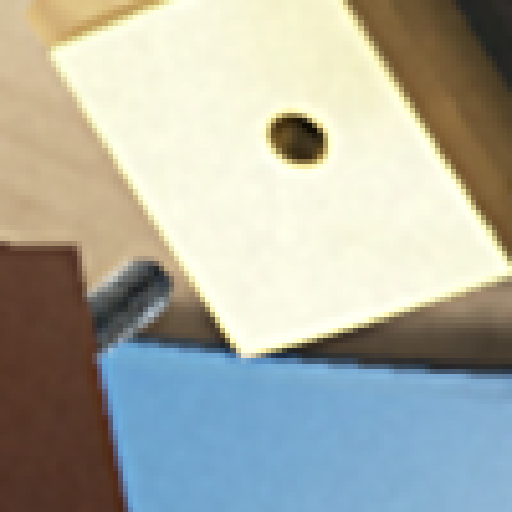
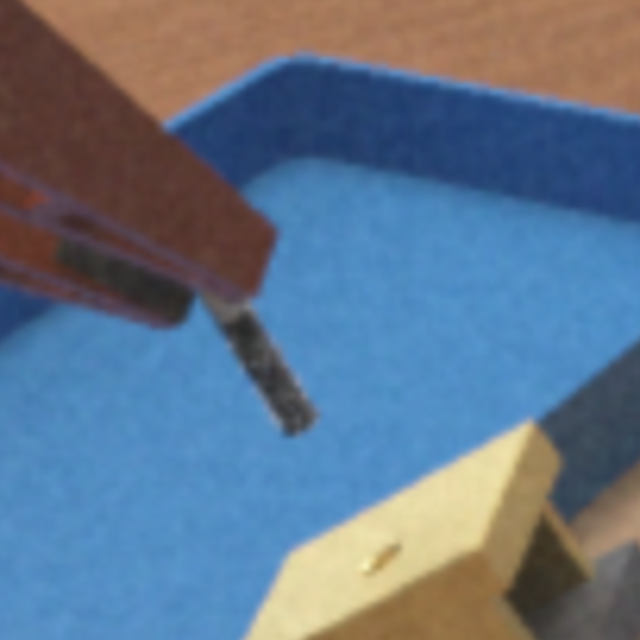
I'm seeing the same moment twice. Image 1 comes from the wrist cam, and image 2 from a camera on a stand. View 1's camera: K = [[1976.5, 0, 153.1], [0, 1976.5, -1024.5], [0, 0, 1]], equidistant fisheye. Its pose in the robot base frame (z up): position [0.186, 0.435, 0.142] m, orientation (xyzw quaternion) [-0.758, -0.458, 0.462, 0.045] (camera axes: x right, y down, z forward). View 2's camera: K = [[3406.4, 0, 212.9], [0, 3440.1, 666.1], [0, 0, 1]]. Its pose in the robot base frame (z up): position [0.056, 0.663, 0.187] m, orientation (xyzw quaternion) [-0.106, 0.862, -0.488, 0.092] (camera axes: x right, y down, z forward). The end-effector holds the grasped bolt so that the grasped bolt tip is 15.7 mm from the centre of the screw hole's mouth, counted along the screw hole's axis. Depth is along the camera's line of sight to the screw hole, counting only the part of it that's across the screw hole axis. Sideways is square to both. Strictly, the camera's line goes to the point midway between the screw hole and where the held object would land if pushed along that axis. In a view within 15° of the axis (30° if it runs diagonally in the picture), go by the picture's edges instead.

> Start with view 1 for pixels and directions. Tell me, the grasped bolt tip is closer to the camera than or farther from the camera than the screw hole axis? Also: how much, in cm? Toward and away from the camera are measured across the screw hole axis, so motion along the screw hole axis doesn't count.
1.02 cm farther
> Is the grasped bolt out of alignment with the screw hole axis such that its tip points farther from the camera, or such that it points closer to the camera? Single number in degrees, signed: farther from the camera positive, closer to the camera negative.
+7
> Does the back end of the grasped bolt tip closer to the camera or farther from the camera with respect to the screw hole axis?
closer
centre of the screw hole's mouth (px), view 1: [297, 140]
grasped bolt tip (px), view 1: [149, 281]
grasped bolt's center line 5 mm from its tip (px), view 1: [122, 303]
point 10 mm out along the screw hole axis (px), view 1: [249, 193]
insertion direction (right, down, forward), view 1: [0.46, 0.04, 0.89]
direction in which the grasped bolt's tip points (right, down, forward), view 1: [0.45, 0.19, 0.87]
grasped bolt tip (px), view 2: [302, 425]
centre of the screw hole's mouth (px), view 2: [380, 560]
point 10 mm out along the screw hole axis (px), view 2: [329, 491]
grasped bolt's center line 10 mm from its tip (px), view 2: [258, 356]
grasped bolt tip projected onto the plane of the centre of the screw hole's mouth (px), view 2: [379, 530]
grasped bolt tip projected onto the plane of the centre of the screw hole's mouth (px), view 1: [229, 197]
